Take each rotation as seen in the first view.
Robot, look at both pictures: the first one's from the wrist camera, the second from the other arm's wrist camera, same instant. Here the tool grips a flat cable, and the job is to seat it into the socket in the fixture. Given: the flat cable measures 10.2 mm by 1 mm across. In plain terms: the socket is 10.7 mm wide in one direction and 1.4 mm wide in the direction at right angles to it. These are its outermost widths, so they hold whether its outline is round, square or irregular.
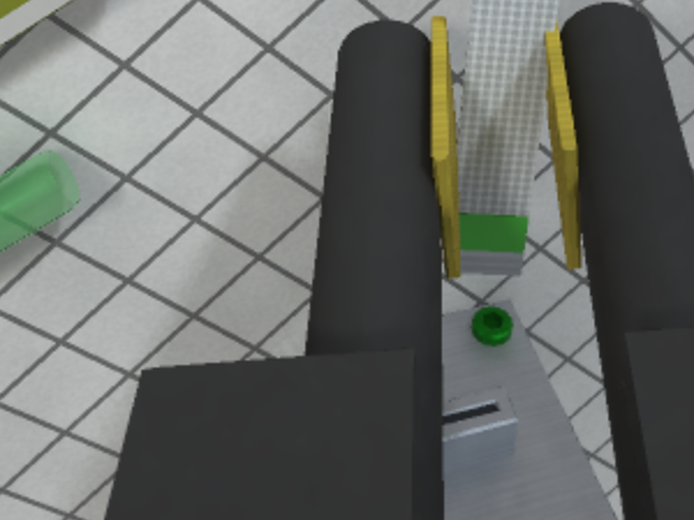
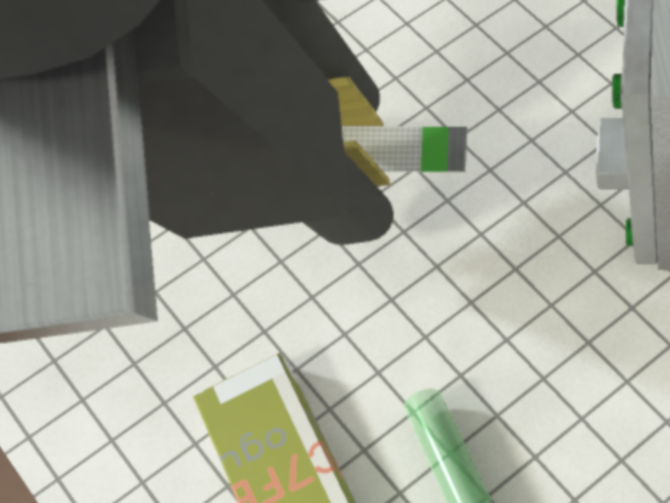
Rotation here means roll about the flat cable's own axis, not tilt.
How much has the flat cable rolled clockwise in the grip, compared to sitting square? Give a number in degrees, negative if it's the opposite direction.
-0.3
